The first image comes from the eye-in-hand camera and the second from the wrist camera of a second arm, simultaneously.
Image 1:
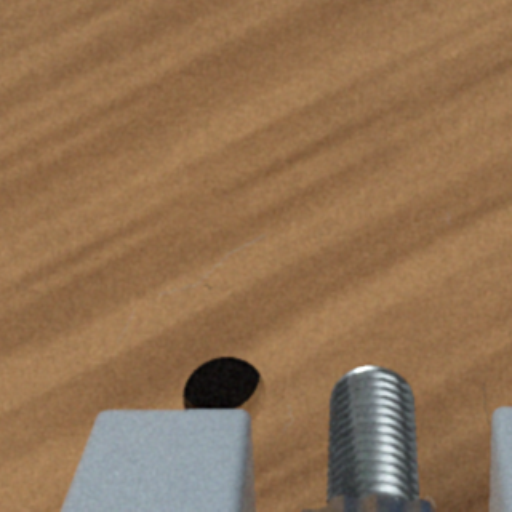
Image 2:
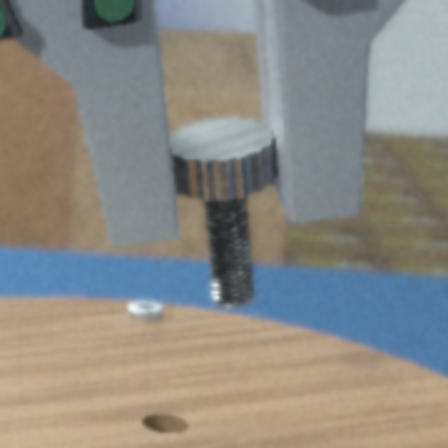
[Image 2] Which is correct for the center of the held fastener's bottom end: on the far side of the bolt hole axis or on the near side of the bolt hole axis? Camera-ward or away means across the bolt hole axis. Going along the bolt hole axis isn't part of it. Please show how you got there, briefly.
Image 2: leading end at (233, 298), bolt hole at (165, 423)
Image 1: leading end at (372, 398), bolt hole at (224, 395)
Let g be the gap along the axis, d the offset away from image 2's camera, and s the offset to the right in image 2
s ≈ 7.6 mm
In image 2 it looks 18.1 mm out along the axis: 0.92 g + 0.39 d - 0.01 s = 18.1
In image 1 it looks 2.8 mm out along the axis: 0.46 g - 0.85 d + 0.28 s = 2.8
Solving: g = 16.3 mm, d = 8.1 mm
So: Far side
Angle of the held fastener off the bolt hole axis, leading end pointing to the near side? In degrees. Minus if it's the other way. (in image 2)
-11
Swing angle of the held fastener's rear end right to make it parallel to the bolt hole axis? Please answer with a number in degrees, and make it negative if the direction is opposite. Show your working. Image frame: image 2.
Leading end at (233, 298)
20 mm back along its center line: (222, 166)
If it were straight, that would be at (248, 157)
The difference has a component of 25.1 px left
At about 7.68 px/mm, that's 25.1 / 7.68 = 3.3 mm
Its rear end leans asin(3.3 / 20) = 9° that way, so its leading end points right
So: 9
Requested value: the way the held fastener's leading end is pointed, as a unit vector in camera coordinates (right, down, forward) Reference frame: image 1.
[0.00, -0.41, 0.91]
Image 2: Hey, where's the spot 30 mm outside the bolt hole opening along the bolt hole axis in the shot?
(183, 213)
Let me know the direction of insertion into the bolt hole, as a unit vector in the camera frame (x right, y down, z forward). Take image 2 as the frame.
[-0.03, 0.95, 0.31]
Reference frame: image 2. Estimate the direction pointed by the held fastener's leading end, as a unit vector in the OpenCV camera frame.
[0.17, 0.88, 0.45]
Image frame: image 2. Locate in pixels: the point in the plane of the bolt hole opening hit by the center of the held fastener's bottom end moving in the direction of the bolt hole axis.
(222, 407)
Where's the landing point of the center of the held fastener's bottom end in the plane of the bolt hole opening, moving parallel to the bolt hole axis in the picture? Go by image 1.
(331, 304)
